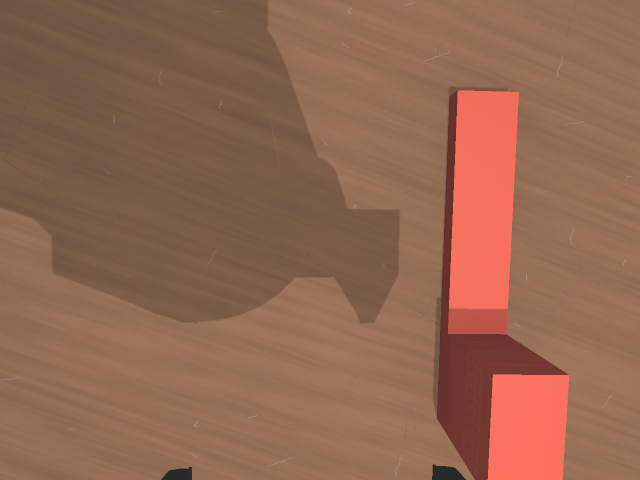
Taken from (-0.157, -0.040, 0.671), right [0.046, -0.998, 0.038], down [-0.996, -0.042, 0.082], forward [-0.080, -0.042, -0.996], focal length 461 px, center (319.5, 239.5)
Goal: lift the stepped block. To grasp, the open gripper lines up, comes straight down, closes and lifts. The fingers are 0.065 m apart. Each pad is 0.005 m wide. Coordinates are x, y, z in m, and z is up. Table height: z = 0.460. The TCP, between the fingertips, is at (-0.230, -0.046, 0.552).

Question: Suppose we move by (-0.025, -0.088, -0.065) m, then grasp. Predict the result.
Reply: It's held firmly, and lifts cleanly.
